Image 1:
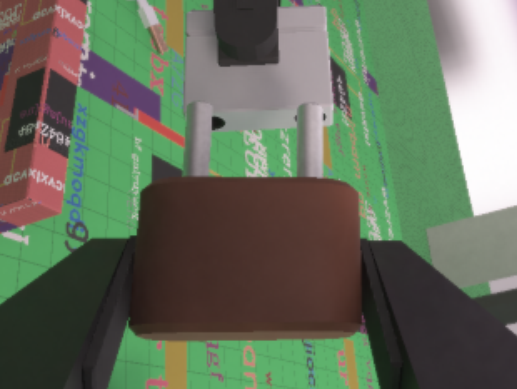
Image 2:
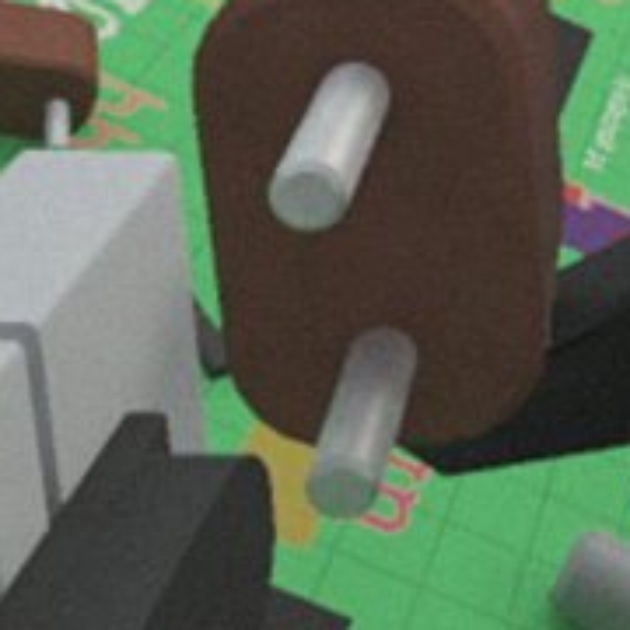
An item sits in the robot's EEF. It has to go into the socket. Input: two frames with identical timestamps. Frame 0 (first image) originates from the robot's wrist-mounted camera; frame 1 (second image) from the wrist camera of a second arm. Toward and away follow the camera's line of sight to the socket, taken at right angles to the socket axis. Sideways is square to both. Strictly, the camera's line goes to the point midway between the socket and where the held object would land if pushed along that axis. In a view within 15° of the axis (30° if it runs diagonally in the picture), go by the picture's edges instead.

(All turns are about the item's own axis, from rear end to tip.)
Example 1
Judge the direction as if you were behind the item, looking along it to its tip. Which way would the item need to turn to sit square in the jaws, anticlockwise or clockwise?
Clockwise
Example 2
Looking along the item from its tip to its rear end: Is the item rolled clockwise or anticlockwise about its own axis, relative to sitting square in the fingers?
Clockwise
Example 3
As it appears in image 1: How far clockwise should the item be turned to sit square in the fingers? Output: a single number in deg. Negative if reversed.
3
